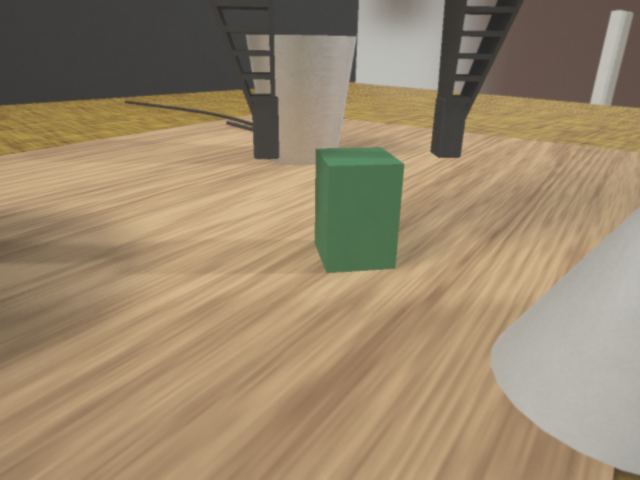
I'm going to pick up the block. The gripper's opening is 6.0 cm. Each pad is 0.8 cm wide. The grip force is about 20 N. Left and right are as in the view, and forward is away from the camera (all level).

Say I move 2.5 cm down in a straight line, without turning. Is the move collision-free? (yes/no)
yes
